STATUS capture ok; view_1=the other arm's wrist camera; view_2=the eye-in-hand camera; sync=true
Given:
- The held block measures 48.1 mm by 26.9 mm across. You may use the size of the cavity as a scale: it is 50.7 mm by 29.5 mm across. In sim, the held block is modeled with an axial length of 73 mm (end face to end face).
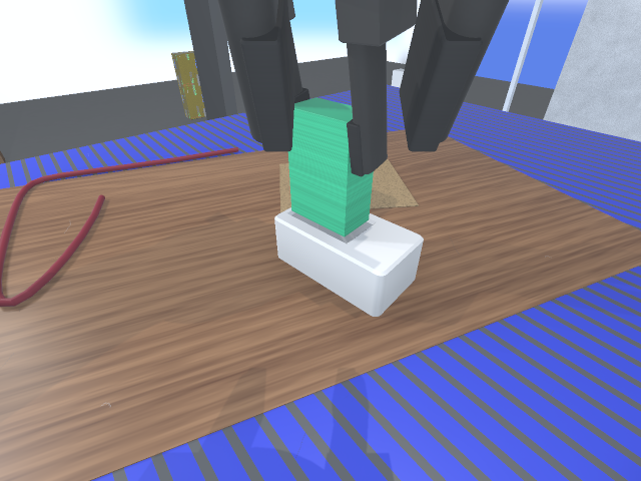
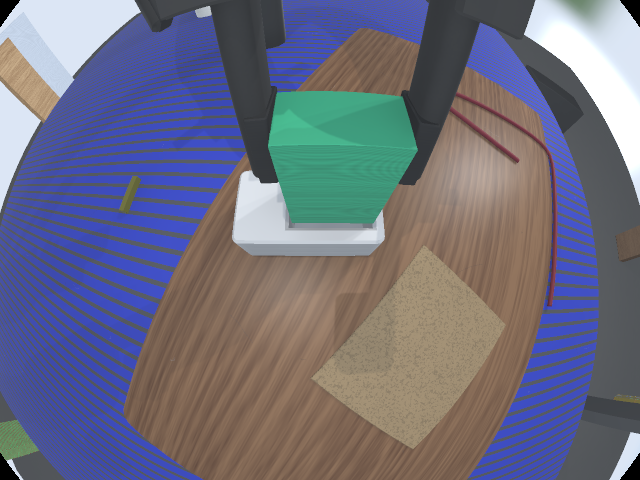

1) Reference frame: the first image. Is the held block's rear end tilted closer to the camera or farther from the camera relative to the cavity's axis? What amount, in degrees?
0 degrees
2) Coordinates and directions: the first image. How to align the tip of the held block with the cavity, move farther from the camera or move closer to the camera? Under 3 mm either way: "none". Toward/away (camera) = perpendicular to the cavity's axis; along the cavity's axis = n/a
none
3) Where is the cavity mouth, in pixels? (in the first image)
[331, 217]
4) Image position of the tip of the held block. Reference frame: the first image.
[329, 215]
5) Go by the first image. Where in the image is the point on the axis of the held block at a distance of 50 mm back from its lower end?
[330, 146]
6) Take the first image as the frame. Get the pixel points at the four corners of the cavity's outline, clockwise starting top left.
[290, 213], [318, 197], [372, 222], [346, 241]
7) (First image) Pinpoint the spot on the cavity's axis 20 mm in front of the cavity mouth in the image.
[331, 192]
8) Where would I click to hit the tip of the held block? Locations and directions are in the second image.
[332, 202]
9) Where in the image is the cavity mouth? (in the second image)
[330, 204]
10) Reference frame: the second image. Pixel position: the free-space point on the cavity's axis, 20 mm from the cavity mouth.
[332, 188]
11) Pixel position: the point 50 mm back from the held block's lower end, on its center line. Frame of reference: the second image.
[338, 153]
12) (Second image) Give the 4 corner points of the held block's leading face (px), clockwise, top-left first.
[293, 183], [369, 183], [373, 223], [292, 223]
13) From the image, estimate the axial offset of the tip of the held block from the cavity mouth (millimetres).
1 mm
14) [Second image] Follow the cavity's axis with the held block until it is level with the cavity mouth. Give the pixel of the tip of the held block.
[332, 203]
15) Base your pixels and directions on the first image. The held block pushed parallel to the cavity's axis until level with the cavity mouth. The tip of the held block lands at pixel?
[329, 217]
